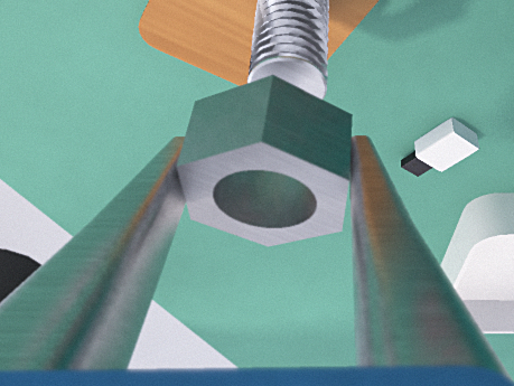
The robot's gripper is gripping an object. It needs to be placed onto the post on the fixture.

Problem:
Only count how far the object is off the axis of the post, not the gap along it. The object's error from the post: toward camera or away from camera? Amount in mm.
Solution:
Toward camera, 4.7 mm.
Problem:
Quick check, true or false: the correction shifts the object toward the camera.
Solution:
False
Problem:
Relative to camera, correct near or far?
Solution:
Far
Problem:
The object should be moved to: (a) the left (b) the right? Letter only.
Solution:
b
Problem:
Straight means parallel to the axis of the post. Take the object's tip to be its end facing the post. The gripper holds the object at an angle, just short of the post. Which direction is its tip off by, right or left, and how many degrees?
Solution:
Right, 3.2 degrees
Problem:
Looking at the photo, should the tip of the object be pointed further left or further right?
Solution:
It should be pointed further left.
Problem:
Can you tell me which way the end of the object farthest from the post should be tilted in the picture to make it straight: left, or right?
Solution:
Right
